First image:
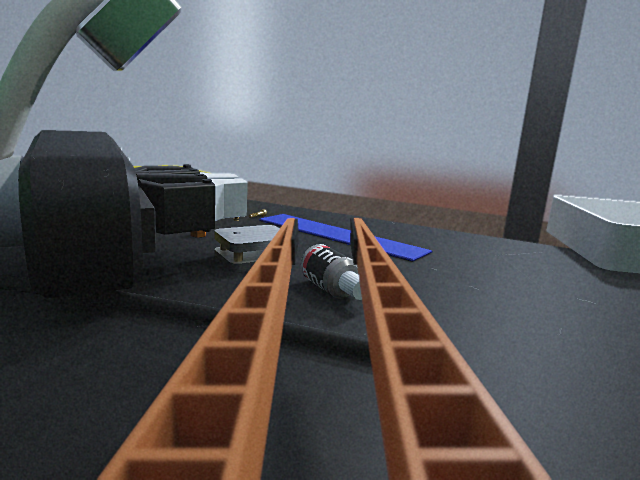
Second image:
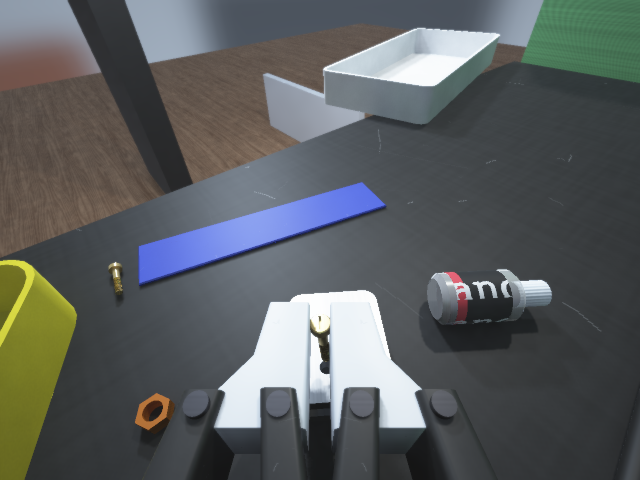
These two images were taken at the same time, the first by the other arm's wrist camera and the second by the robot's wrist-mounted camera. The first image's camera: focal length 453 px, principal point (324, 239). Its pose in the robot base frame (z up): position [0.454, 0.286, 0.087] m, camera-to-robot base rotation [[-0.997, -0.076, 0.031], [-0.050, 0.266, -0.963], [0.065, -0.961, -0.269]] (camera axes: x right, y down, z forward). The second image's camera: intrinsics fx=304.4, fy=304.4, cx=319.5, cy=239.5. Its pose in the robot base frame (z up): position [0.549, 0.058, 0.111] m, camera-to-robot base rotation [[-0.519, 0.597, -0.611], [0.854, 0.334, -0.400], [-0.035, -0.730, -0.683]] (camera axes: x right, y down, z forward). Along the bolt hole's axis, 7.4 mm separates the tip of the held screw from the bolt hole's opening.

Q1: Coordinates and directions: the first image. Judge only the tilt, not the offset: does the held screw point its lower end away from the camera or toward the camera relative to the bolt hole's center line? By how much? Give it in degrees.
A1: Unclear from this view: probably between 26° toward and 21° away. A closer look or another angle would help.
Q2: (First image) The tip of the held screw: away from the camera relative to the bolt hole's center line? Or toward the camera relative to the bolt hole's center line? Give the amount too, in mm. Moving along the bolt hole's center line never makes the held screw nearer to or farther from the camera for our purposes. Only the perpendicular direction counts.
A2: 0 mm
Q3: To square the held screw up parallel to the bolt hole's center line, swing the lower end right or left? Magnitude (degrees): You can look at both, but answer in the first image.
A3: Unclear from this view: somewhere between 14° left and 33° right. A closer look or another angle would help.
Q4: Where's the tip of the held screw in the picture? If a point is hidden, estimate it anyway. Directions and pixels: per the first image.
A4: (236, 220)
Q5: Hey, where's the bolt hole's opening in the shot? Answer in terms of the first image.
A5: (236, 232)
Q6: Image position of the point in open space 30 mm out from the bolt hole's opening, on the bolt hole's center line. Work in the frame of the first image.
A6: (237, 181)
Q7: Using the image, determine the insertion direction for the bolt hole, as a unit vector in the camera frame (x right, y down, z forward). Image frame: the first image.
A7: [-0.07, 0.96, 0.27]
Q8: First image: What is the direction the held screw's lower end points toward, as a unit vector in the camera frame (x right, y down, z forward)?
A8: [-0.04, 0.98, 0.21]
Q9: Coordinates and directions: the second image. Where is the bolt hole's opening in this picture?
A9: (326, 367)
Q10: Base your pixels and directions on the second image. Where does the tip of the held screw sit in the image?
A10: (326, 357)
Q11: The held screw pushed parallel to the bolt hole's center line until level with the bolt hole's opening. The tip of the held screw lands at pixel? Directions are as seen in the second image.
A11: (326, 368)
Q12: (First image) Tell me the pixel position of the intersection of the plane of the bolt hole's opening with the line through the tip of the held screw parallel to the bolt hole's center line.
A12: (236, 233)
